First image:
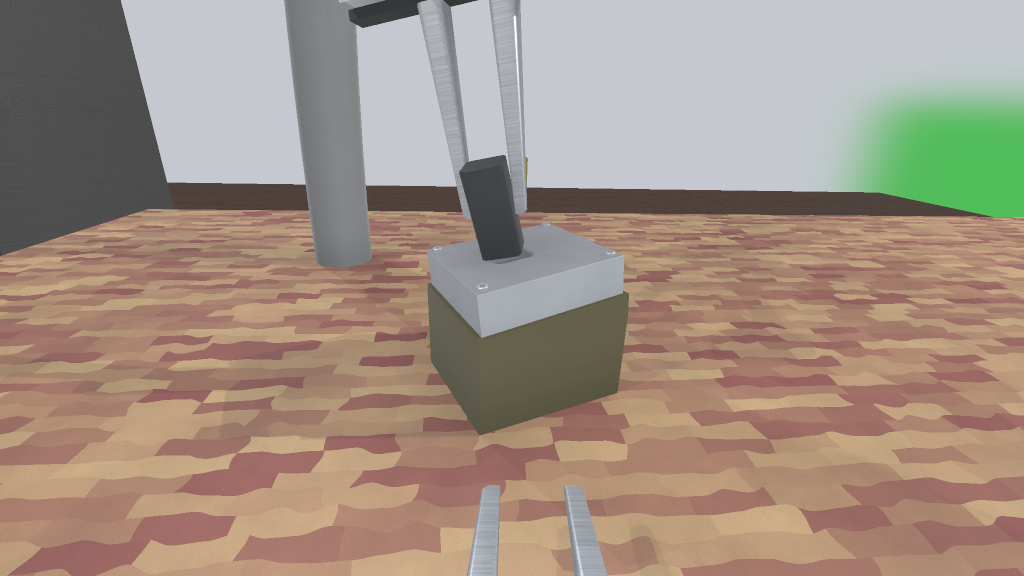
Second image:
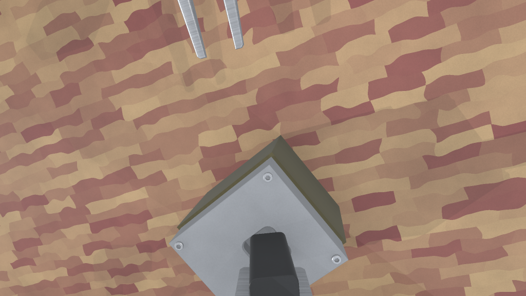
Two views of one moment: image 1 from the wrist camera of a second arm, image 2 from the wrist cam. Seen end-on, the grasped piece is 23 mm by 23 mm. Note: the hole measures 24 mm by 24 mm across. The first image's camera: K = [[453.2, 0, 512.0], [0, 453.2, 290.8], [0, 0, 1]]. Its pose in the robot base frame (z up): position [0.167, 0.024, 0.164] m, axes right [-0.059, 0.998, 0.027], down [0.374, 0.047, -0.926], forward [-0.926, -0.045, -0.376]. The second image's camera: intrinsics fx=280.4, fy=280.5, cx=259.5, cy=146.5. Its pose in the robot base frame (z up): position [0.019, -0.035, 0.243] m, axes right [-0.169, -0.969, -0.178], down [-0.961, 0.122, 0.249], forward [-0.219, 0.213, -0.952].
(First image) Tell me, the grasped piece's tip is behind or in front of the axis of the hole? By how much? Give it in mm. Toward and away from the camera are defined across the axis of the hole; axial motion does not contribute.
0.3 mm in front

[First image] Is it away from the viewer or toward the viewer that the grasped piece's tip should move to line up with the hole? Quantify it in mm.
0.3 mm away

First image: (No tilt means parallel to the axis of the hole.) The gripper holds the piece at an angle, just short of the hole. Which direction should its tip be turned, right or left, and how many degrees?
Left, 8 degrees

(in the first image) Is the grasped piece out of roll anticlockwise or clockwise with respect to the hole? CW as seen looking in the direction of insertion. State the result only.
Clockwise

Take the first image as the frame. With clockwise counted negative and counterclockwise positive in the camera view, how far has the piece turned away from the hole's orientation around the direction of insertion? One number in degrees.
-34°

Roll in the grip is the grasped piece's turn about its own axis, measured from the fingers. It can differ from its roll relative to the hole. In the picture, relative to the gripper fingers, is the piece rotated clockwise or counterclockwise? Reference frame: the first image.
It's rotated counterclockwise.

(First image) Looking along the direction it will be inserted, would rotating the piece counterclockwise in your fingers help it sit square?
No

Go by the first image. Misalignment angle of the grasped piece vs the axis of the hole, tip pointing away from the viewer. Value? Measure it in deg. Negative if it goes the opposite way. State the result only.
3

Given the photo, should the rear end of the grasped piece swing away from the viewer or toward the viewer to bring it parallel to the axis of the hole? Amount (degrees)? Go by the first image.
3° away
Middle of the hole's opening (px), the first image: (507, 253)
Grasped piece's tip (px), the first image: (503, 250)
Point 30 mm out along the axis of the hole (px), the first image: (503, 202)
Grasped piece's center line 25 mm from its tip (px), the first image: (493, 209)
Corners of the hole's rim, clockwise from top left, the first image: (480, 252), (516, 243), (535, 254), (497, 264)
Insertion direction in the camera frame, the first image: [0.07, 0.90, 0.42]
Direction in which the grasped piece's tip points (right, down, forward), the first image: [0.21, 0.86, 0.47]
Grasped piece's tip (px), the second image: (268, 250)
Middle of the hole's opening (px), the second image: (266, 249)
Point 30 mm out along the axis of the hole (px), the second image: (262, 278)
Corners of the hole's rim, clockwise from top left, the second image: (240, 245), (268, 225), (292, 252), (264, 272)
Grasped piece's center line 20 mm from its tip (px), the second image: (270, 266)
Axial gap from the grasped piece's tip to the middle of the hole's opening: 2.3 mm
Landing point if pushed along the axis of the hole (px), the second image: (269, 248)
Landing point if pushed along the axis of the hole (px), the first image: (504, 254)
